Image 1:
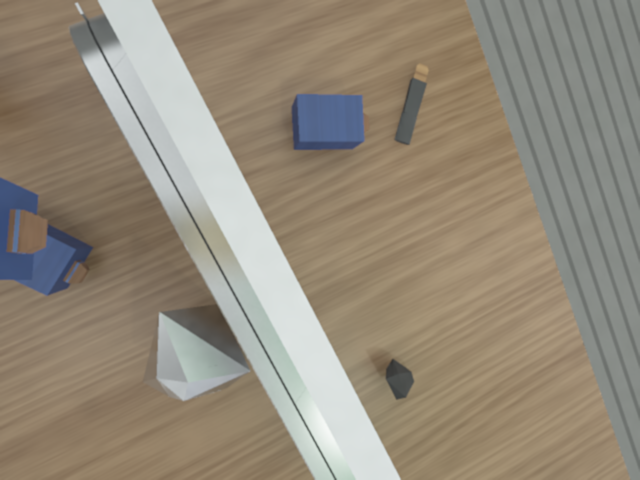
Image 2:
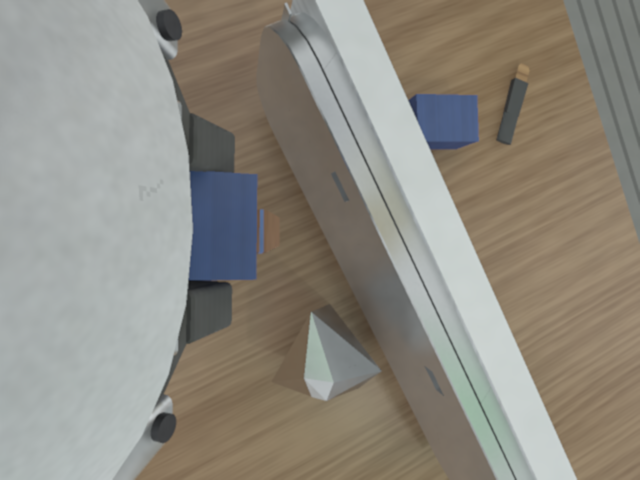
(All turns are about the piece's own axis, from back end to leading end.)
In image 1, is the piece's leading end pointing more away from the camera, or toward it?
toward
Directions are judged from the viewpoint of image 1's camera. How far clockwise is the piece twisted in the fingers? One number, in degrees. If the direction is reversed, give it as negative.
8
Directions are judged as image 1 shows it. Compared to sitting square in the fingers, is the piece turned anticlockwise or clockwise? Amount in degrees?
clockwise, 8°
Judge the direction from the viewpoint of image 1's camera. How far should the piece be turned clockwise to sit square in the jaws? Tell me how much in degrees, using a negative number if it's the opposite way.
-8
